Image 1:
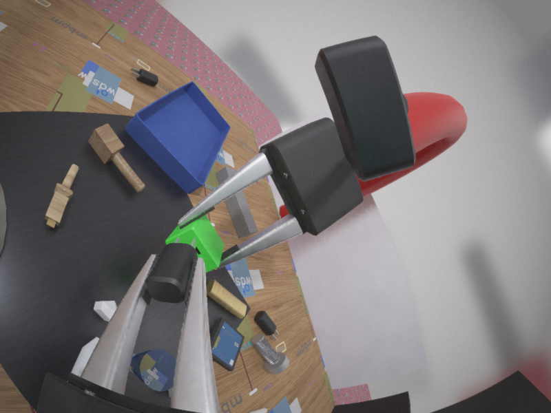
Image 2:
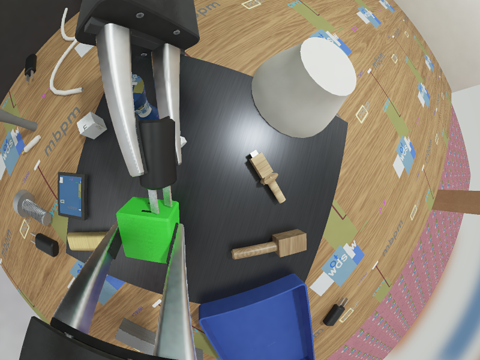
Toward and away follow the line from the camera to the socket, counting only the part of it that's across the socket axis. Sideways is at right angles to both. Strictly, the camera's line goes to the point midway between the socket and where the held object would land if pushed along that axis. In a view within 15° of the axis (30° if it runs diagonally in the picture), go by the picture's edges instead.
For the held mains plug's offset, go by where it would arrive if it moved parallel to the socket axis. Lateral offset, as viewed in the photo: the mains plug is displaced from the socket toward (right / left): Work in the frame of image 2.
Right
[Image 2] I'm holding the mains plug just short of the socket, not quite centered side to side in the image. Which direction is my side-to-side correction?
Leftward.
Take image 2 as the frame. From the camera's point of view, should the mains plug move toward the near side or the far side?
Toward the far side.
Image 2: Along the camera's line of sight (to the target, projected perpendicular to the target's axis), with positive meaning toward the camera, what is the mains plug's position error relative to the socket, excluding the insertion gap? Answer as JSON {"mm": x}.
{"mm": 7.8}
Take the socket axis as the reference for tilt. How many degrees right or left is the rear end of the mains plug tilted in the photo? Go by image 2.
3° left.
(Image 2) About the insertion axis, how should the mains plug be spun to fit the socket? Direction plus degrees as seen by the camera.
CCW 28°
